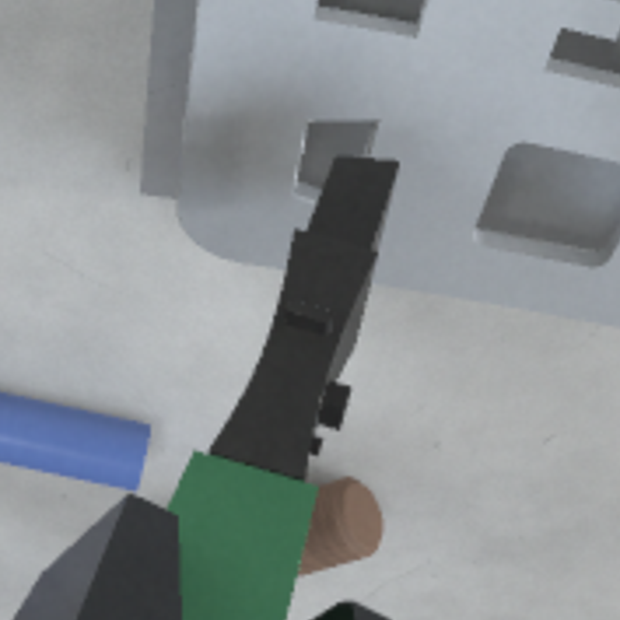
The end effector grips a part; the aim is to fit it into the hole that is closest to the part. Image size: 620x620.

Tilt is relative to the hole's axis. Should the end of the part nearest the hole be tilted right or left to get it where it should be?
left
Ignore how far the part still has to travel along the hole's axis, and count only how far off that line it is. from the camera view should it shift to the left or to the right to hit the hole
to the left
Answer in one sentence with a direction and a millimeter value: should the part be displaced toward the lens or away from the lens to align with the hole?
It should be displaced 4 mm away from the lens.
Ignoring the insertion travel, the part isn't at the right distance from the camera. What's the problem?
It's too close to the camera.
